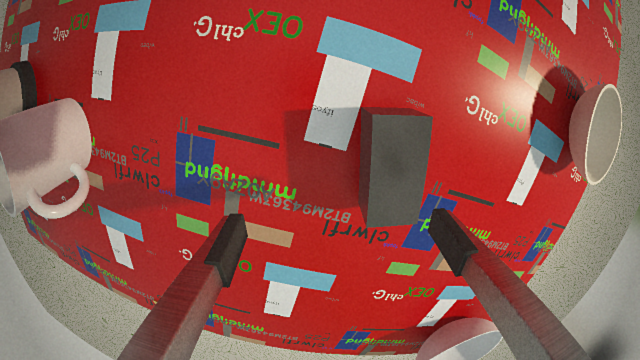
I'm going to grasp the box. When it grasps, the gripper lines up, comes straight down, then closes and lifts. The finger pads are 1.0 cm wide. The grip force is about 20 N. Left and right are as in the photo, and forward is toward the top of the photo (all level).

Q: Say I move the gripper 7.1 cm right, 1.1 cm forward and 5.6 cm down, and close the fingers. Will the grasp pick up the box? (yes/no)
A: no

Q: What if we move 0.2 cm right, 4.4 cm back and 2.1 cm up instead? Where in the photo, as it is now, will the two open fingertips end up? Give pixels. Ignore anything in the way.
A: (258, 320) and (425, 311)

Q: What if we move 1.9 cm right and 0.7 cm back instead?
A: (288, 239) and (457, 230)

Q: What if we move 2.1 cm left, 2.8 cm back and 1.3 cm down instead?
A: (225, 251) and (375, 251)

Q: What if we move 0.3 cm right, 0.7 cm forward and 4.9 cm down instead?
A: (270, 170) and (404, 168)

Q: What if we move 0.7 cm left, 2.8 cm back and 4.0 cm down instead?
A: (257, 225) and (387, 222)

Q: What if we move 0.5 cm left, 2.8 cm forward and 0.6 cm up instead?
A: (219, 174) and (437, 170)

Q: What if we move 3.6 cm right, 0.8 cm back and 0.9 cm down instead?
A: (324, 229) and (473, 219)
